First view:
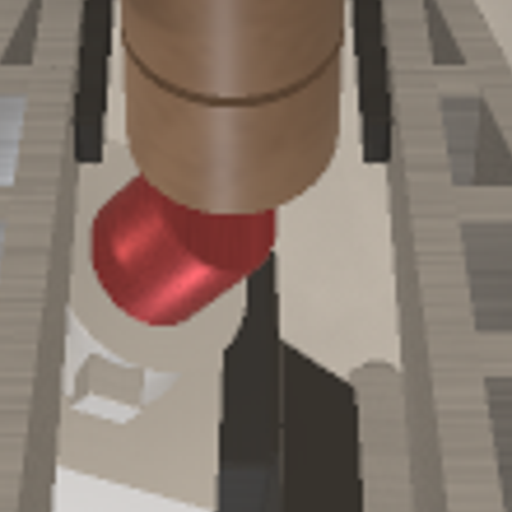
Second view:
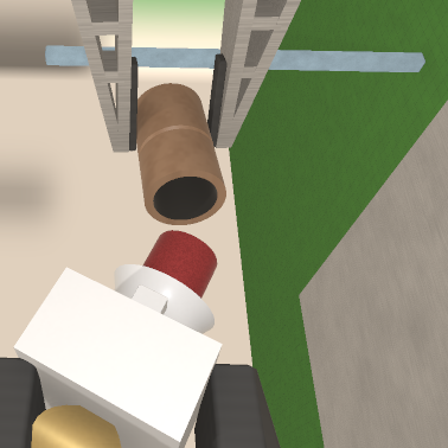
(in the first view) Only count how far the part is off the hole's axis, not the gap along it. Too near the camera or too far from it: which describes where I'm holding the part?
Too far from it.
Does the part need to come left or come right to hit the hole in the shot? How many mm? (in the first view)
Right, 1.1 mm
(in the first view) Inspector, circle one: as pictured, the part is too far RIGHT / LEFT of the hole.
Left
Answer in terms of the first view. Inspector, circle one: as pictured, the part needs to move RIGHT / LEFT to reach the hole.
Right
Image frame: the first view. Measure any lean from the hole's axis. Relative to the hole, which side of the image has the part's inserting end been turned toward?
Right
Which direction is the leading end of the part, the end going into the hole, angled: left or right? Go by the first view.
right
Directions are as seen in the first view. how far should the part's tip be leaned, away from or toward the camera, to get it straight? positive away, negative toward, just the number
+9°
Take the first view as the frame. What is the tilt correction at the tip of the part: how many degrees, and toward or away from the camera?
9° away from the camera
